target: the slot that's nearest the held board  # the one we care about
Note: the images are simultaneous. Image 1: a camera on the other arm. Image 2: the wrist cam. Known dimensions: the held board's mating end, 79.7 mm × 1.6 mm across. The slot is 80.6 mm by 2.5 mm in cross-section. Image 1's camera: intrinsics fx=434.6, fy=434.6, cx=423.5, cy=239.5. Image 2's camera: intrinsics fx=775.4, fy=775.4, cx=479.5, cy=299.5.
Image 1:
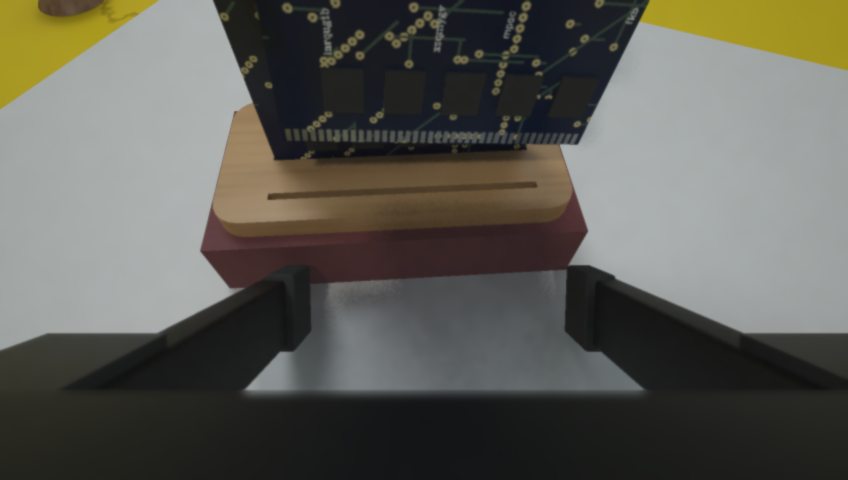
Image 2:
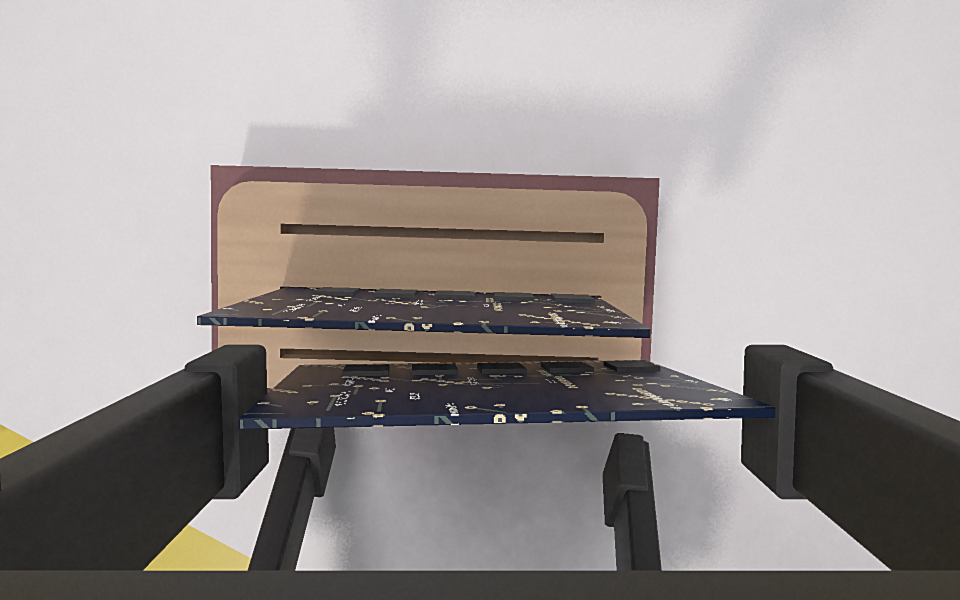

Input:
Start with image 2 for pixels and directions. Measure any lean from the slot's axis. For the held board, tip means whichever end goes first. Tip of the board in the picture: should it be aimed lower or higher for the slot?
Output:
higher

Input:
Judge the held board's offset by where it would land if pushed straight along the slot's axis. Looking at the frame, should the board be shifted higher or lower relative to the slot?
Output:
Lower

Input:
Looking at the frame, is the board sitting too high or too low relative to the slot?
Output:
Too high

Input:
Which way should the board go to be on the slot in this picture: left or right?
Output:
left

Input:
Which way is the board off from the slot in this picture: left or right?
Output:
right

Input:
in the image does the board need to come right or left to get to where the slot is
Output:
left

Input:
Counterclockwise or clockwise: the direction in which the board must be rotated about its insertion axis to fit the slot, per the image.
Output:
clockwise

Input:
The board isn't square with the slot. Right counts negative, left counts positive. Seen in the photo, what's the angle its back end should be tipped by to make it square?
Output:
6°

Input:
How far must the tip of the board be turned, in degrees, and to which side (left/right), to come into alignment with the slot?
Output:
6 degrees, right
